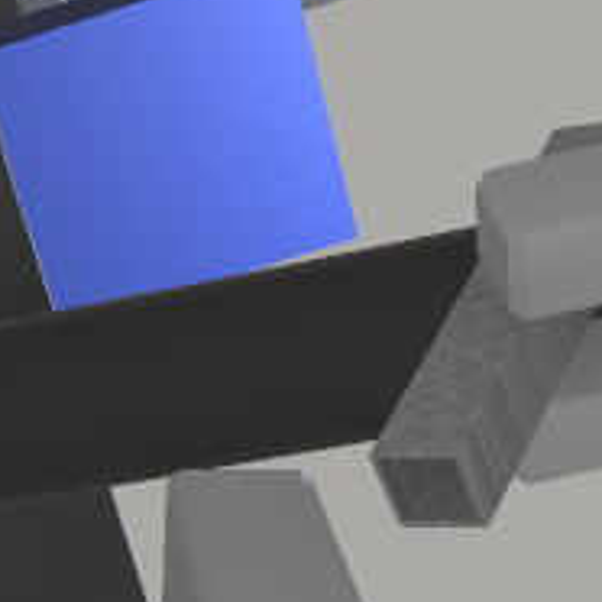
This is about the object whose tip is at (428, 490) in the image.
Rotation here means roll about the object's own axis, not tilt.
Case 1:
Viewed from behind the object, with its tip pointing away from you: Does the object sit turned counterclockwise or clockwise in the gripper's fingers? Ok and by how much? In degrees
Clockwise, 16.5°
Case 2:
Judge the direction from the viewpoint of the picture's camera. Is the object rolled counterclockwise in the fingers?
Yes
